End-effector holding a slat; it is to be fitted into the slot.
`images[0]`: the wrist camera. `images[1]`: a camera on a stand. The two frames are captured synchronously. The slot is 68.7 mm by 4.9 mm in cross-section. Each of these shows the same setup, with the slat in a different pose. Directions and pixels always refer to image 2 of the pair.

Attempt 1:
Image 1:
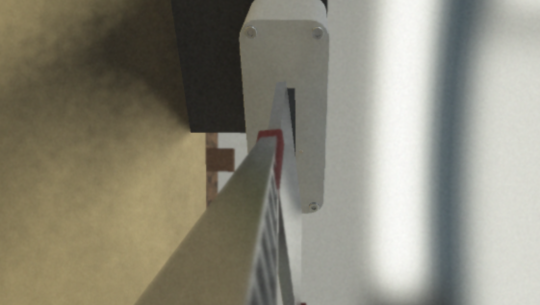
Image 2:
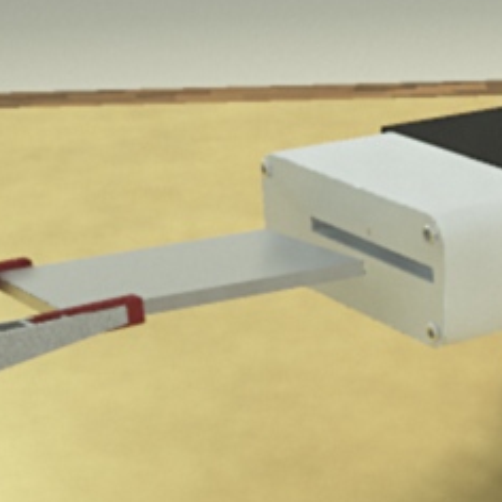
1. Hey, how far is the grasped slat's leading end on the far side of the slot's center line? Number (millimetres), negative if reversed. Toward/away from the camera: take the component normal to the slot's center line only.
7.6
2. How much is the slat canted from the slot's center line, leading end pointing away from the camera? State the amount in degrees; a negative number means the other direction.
-4.5
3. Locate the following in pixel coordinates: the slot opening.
(369, 248)
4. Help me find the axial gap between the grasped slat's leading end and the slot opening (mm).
14.5 mm

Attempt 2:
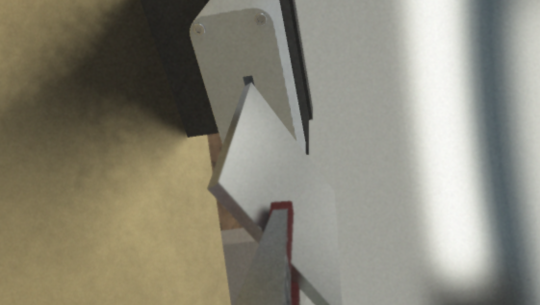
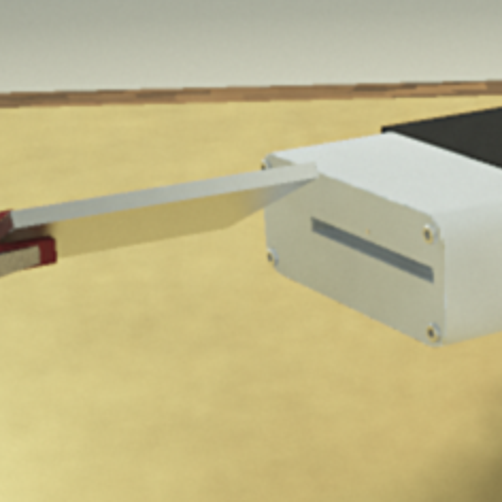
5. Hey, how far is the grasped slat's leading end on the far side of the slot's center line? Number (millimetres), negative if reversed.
2.6
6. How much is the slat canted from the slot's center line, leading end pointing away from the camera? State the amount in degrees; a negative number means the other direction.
-1.9
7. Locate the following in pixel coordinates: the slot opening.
(369, 248)
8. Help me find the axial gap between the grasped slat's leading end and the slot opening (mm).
27.3 mm

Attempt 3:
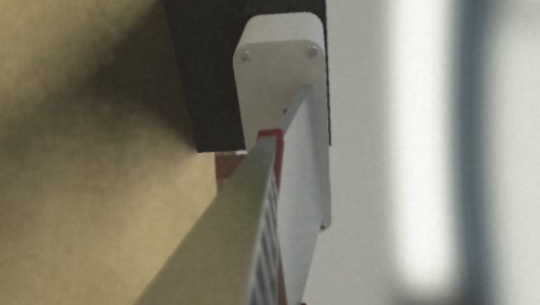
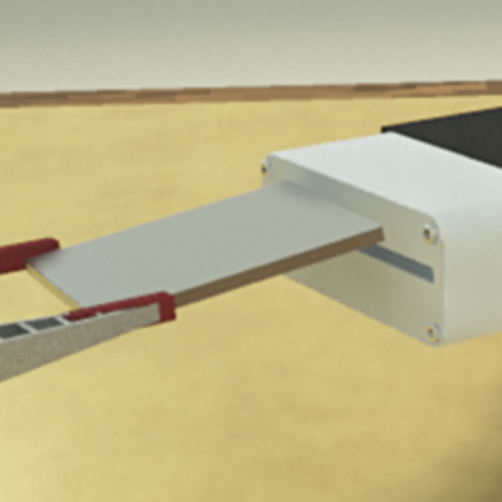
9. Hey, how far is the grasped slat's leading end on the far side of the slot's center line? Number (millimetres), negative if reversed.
8.4
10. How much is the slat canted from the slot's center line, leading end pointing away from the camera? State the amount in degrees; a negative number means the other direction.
-8.4
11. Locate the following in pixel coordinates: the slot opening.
(369, 248)
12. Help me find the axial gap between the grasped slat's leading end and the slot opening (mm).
4.1 mm

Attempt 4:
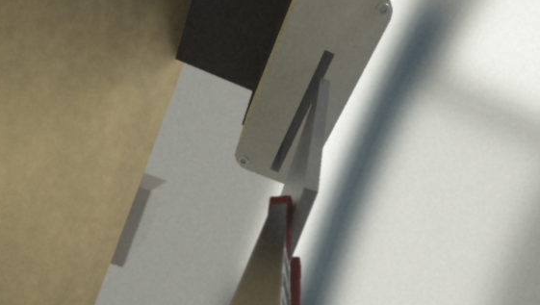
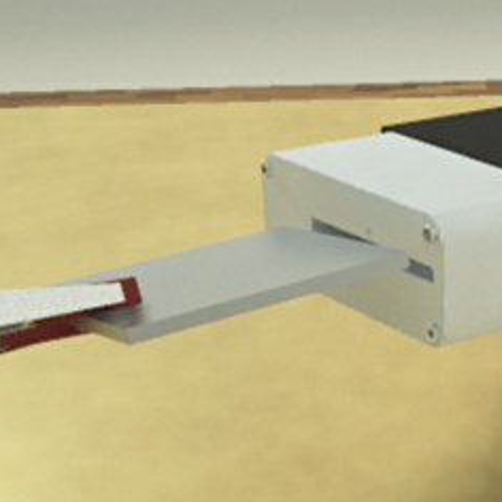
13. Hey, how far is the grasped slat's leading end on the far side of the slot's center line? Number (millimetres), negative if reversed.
-8.3
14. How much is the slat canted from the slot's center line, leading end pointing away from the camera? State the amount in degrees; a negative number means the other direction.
0.5
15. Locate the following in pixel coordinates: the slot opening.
(369, 248)
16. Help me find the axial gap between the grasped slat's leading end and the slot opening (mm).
12.6 mm

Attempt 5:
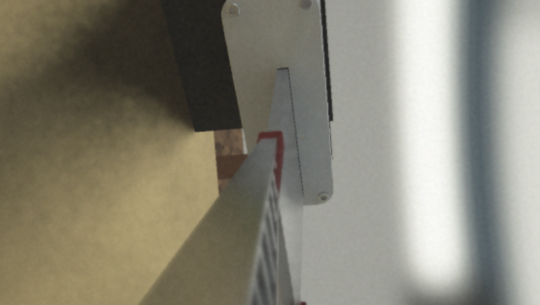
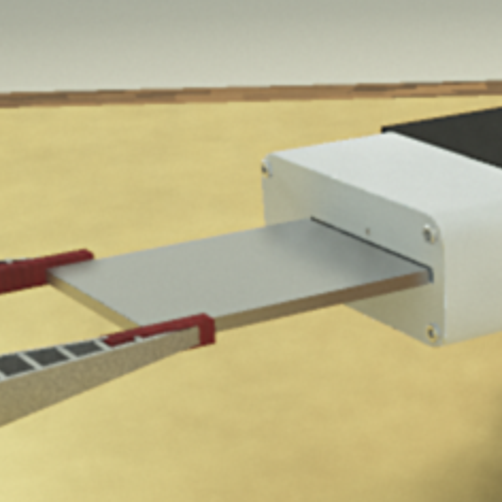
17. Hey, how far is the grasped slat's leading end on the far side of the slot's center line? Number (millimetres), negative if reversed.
0.0
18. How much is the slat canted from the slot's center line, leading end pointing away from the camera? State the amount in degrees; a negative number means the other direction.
0.0
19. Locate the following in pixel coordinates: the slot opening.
(369, 248)
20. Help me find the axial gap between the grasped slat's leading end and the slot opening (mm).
1.4 mm
